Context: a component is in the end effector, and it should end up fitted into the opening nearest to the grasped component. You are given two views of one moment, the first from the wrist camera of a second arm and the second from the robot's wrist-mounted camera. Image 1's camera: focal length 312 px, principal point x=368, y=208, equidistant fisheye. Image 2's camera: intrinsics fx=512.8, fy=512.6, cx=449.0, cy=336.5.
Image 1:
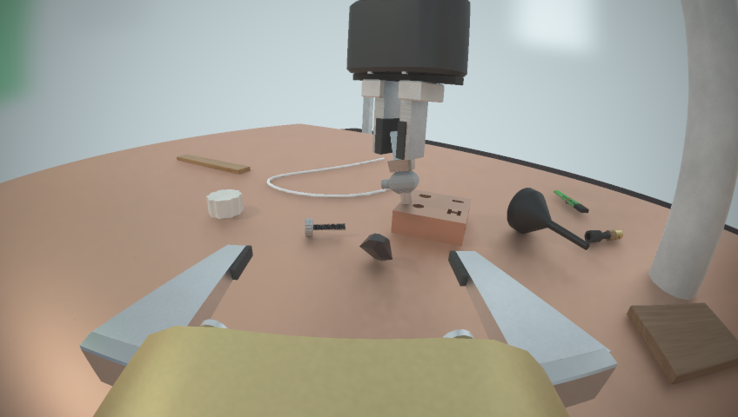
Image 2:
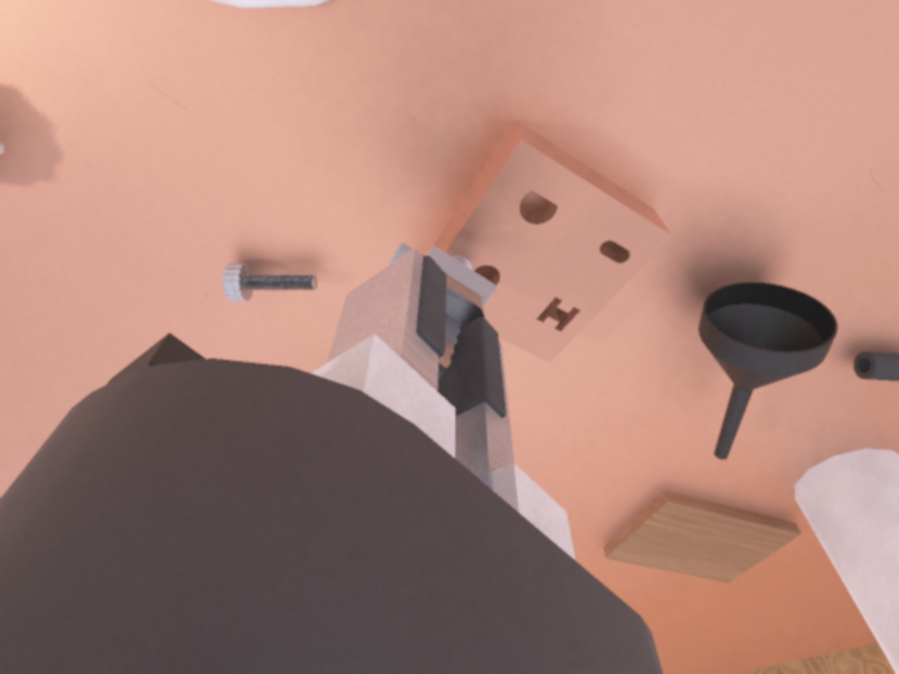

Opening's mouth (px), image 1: x=418, y=206
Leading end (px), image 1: x=406, y=203
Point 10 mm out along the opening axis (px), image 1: x=419, y=194
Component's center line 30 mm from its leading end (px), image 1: x=402, y=168
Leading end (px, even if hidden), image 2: x=458, y=268
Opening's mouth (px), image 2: x=485, y=277
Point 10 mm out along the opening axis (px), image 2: x=487, y=294
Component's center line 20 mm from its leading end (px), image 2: x=448, y=291
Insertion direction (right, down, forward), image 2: [0.01, -0.63, 0.78]
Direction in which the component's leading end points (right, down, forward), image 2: [0.16, -0.46, 0.88]
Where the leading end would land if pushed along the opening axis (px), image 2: x=458, y=266
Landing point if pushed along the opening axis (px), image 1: x=406, y=204
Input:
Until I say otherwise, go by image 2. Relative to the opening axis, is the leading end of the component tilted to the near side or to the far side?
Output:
Far side
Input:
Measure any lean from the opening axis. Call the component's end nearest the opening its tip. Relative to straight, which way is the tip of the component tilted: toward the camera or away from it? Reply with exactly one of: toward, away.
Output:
away
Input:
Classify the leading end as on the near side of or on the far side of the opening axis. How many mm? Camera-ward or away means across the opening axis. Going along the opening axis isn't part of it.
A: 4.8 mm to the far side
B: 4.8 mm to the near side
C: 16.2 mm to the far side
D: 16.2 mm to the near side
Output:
B
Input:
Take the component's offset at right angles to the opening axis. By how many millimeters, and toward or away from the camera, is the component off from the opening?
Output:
4.8 mm toward the camera.
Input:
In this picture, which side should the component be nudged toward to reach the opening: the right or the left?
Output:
It should be nudged toward the right.
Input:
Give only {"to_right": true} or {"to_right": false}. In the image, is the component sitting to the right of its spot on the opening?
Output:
{"to_right": false}
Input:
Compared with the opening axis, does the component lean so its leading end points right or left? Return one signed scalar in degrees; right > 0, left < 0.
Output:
+8
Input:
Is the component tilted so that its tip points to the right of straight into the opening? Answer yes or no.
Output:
yes
